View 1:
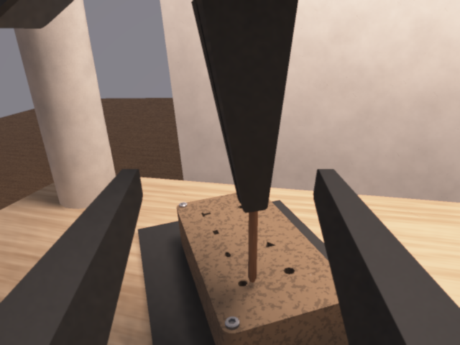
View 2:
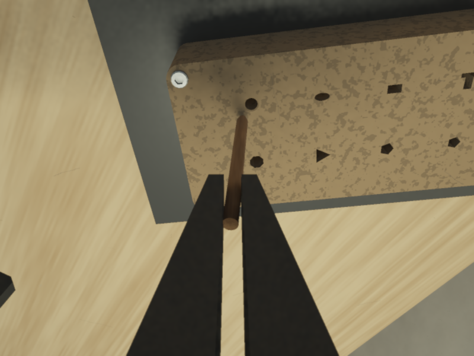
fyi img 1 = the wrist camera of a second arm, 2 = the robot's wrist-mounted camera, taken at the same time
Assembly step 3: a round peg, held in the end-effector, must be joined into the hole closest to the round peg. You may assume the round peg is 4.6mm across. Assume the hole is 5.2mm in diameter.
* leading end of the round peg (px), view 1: (252, 280)
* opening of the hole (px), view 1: (242, 282)
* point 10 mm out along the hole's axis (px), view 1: (241, 267)
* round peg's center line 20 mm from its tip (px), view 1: (252, 250)
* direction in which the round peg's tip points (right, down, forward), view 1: [0.01, 0.90, 0.43]
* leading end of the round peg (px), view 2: (242, 118)
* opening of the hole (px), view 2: (251, 104)
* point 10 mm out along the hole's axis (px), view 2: (252, 114)
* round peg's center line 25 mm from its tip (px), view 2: (238, 151)
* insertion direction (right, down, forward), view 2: [0.00, -0.56, 0.83]
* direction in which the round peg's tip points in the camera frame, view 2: [0.07, -0.59, 0.80]
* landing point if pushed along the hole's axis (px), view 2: (242, 115)
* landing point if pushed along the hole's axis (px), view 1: (252, 285)
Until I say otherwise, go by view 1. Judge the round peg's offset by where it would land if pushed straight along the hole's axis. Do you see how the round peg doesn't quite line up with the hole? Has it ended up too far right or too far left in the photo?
It's ended up too far right.
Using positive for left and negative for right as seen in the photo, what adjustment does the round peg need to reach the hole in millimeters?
+5 mm
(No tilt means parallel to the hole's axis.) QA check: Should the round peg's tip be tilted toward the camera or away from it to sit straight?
The tip should be tilted 4° toward the camera.
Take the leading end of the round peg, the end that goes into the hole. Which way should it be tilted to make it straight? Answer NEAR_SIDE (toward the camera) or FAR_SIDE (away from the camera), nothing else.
NEAR_SIDE
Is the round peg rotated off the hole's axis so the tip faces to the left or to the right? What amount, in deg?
left, 4°
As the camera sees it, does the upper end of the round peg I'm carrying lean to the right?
Yes
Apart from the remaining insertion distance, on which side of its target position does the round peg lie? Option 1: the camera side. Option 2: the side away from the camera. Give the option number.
1
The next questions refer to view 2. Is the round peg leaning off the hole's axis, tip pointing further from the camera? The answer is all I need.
no
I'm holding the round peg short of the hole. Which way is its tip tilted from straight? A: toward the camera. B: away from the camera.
A
